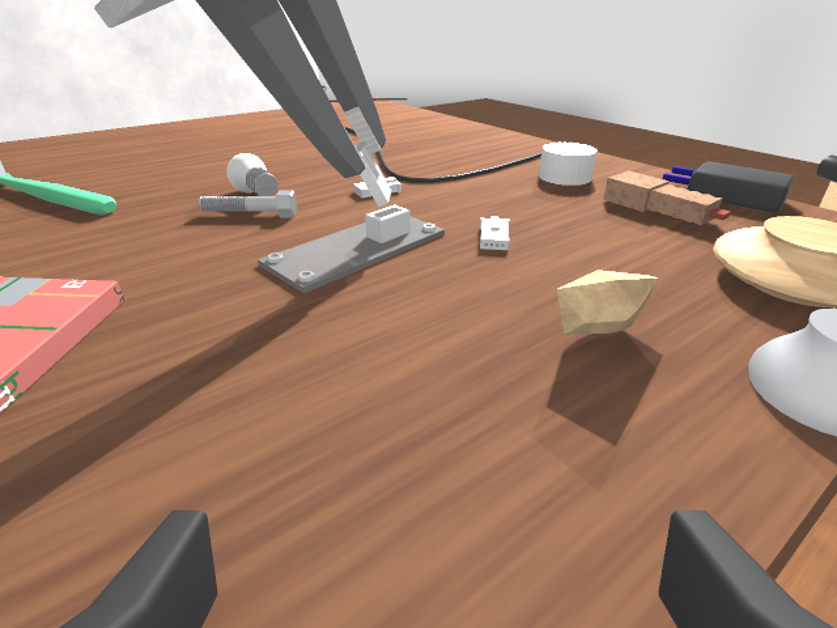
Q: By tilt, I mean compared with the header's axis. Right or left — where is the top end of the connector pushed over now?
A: It is pushed over to the left.

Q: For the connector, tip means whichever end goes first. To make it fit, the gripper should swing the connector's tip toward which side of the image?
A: Left

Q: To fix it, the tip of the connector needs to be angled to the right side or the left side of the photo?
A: It needs to be angled to the left side.

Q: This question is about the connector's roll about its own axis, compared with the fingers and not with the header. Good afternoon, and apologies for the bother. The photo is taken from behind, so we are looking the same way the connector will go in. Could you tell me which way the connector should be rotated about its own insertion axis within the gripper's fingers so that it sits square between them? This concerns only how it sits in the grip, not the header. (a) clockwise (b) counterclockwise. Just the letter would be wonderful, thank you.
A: a

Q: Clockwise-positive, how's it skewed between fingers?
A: -18°

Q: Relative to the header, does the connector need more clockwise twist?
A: Yes.

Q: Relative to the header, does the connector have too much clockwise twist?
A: No.

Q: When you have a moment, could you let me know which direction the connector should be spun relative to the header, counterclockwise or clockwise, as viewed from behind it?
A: Clockwise
